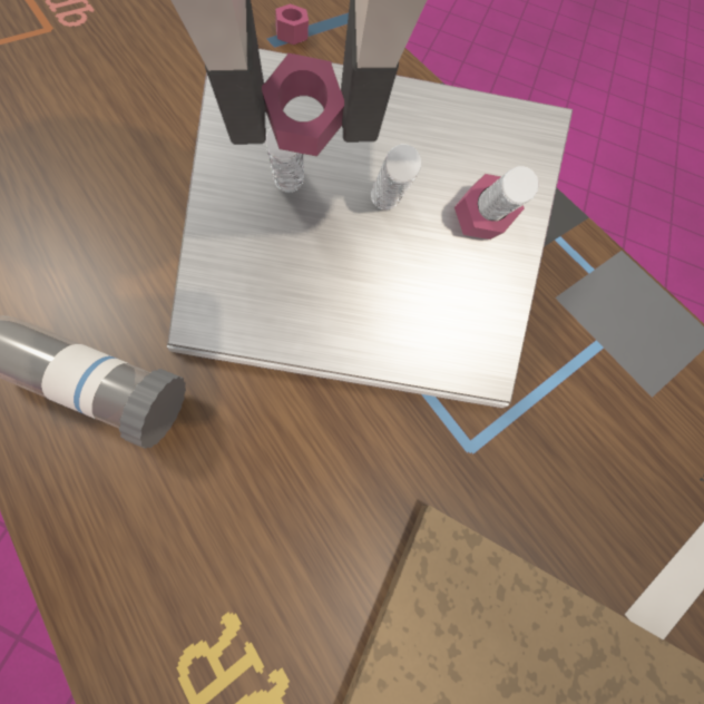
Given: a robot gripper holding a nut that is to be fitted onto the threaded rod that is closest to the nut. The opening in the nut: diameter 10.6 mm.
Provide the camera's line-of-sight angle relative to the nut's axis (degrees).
29.8 deg
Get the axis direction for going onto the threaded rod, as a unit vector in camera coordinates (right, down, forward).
[-0.01, -0.07, 1.00]
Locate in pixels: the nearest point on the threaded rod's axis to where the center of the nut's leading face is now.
(281, 123)
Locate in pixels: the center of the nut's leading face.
(303, 119)
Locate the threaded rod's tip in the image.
(283, 140)
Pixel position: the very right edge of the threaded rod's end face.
(302, 138)
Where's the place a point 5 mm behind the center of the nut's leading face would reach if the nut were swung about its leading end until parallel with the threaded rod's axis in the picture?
(303, 106)
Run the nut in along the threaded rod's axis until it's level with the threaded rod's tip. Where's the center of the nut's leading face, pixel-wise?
(304, 136)
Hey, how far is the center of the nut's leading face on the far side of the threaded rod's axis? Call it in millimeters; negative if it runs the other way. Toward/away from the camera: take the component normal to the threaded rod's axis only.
1
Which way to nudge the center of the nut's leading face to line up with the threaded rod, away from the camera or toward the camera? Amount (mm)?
toward, 1 mm
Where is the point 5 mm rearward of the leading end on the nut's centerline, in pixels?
(303, 106)
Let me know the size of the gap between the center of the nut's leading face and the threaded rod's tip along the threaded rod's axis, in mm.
7 mm
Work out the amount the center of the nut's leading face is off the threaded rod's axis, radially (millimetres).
5 mm
